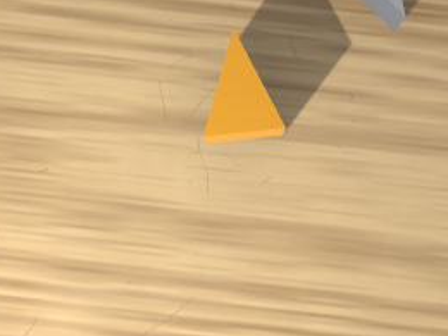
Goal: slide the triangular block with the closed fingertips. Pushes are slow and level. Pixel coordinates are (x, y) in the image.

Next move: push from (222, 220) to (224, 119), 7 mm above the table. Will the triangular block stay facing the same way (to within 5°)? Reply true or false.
false
